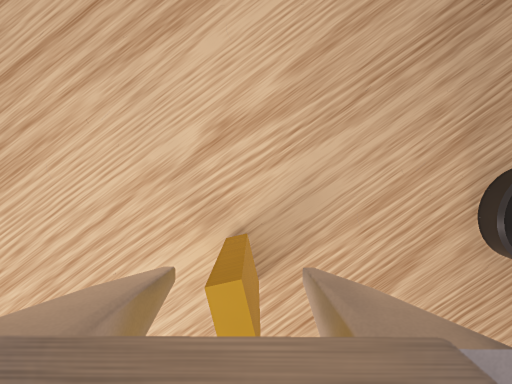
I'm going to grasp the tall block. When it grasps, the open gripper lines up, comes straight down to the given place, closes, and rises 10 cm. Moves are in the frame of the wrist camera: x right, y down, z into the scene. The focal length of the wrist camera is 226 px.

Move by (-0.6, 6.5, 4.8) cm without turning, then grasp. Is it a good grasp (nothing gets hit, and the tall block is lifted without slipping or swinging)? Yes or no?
No
